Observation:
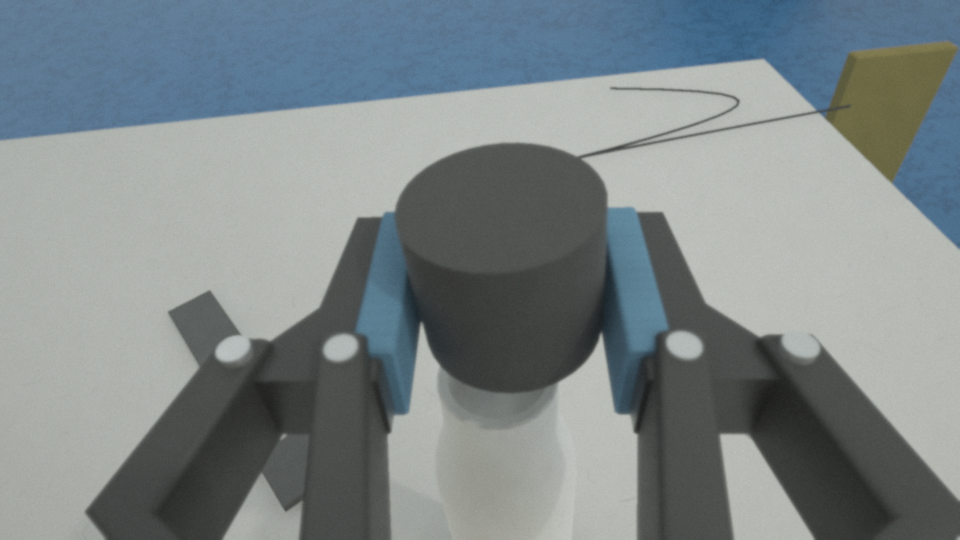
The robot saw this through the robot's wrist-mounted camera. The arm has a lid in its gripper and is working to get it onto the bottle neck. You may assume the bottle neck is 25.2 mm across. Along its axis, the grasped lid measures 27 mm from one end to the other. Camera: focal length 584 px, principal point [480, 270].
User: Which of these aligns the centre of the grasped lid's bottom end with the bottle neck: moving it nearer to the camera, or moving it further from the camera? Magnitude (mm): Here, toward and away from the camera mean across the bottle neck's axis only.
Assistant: further, 1.3 mm

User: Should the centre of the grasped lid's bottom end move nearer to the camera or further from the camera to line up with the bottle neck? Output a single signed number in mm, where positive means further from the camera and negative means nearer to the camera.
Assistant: 1.3

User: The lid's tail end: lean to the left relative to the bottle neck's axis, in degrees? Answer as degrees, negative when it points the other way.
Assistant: 2.0

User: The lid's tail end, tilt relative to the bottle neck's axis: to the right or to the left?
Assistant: left

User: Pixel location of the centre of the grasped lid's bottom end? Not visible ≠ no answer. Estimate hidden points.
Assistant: [512, 320]

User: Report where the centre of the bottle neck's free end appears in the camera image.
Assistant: [497, 374]

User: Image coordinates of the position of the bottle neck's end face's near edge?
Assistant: [500, 426]

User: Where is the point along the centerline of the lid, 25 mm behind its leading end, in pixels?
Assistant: [500, 212]

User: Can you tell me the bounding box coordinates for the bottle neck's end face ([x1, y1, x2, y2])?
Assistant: [438, 329, 556, 426]

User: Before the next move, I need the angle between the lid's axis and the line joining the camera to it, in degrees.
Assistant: 41.6°

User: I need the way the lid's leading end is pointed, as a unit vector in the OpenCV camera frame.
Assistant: [0.11, 0.72, 0.68]

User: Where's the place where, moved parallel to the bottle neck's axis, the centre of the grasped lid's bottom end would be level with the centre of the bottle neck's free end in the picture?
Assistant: [516, 378]

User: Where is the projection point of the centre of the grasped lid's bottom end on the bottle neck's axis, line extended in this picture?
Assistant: [491, 316]
